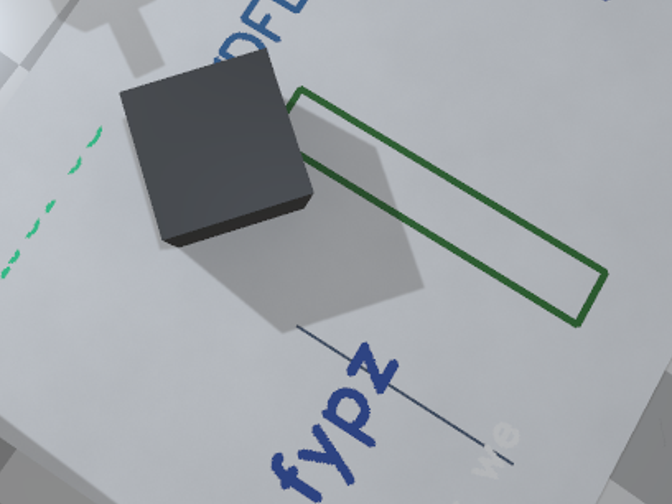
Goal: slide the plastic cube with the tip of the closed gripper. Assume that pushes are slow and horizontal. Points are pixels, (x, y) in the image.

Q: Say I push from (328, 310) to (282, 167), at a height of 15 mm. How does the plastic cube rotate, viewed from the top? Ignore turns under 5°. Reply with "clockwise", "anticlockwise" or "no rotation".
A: anticlockwise
